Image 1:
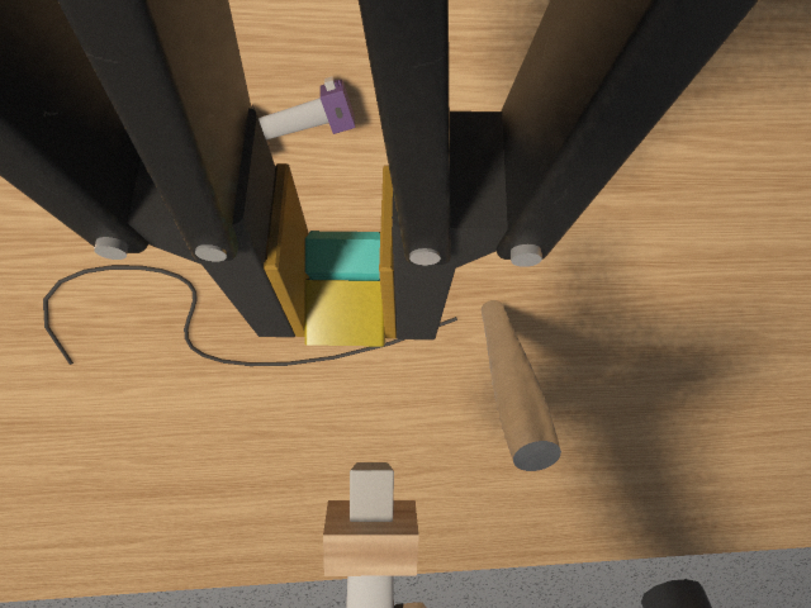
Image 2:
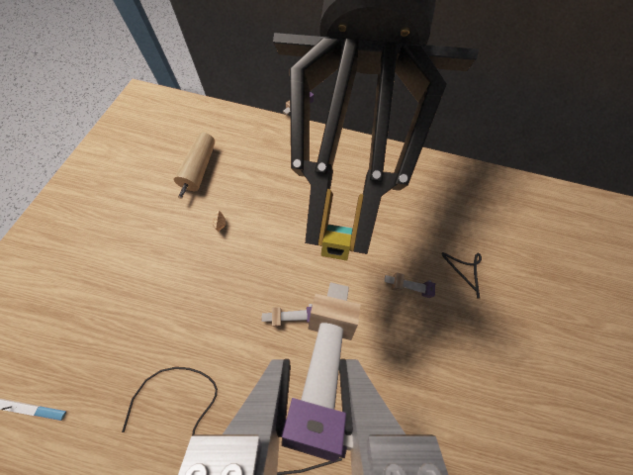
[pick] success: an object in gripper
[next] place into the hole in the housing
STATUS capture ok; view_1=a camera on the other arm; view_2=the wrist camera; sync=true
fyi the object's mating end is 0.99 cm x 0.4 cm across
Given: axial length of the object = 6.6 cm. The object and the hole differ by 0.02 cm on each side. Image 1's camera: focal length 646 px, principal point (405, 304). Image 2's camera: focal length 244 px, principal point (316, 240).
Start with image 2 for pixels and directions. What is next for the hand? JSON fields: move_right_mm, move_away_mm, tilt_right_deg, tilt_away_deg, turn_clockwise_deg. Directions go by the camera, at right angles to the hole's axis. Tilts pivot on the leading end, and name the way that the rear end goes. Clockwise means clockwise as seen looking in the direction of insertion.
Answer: {"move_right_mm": -5.8, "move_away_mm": -0.8, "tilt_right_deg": 0, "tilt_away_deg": -7, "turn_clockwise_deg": -3}
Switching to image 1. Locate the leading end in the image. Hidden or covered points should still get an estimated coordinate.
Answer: (372, 466)
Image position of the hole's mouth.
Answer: (346, 341)
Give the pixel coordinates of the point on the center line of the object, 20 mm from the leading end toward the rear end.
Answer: (371, 544)
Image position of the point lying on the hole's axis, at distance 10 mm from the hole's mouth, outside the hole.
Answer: (346, 386)
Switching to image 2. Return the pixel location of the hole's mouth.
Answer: (335, 251)
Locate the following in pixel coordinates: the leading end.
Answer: (339, 286)
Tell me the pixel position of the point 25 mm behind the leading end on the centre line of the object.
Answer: (331, 331)
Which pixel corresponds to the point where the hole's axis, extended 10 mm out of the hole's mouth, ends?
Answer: (332, 261)
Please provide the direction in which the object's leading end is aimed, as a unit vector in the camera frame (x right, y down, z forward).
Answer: [0.21, -0.63, 0.74]
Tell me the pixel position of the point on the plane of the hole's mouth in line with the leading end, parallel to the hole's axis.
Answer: (344, 254)
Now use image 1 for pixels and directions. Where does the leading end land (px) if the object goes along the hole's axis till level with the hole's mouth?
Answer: (373, 341)
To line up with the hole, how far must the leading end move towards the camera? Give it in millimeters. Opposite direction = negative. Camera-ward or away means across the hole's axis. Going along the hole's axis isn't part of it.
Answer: 0
